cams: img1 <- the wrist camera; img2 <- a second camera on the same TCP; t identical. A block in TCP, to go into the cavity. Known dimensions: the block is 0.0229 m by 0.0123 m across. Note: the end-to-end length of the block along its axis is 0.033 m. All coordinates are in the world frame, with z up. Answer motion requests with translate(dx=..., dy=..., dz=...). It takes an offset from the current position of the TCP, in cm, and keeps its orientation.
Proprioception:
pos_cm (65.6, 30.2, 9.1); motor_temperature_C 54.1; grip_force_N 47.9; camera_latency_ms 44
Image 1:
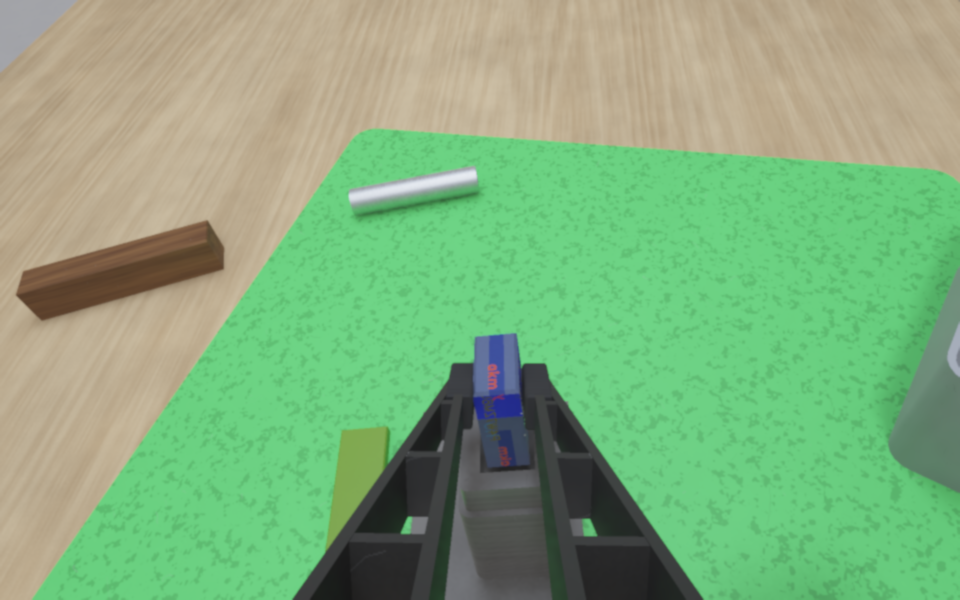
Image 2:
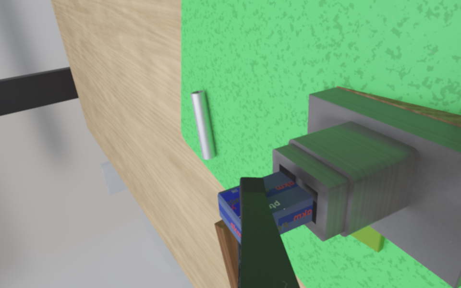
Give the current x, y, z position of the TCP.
(65.6, 30.2, 9.1)
